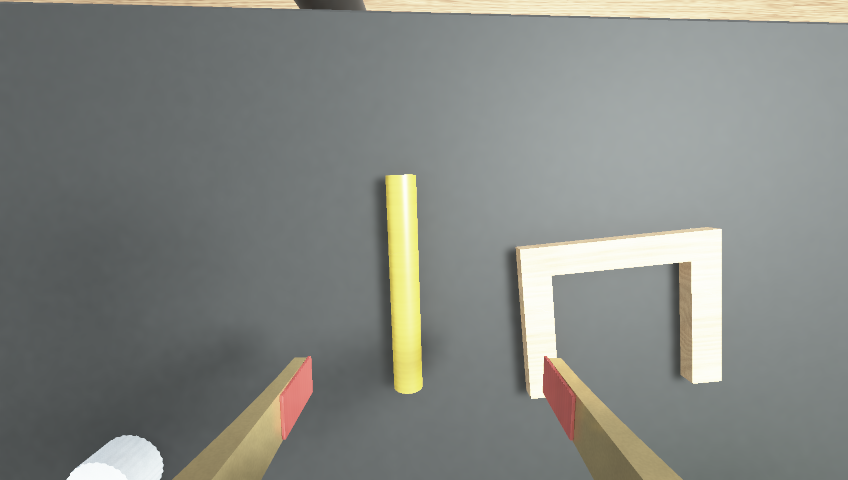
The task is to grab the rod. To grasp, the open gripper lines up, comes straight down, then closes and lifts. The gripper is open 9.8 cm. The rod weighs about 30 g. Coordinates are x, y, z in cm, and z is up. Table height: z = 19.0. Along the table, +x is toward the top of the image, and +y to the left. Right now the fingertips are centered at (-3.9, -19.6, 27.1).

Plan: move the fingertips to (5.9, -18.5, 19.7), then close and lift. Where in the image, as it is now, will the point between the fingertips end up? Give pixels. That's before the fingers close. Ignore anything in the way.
(408, 154)

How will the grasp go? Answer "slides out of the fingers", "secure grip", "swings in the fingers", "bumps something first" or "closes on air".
closes on air

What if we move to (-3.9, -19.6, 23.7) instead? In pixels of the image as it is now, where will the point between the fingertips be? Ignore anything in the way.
(427, 341)

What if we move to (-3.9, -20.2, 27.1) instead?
(441, 374)

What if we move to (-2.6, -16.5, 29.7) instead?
(339, 375)
